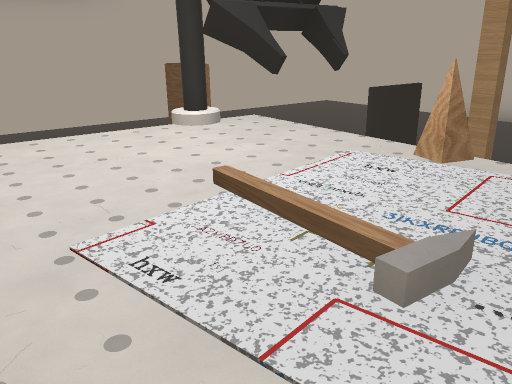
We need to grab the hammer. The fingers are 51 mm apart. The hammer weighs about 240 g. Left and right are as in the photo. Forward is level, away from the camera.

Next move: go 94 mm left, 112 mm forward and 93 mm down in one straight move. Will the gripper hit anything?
No
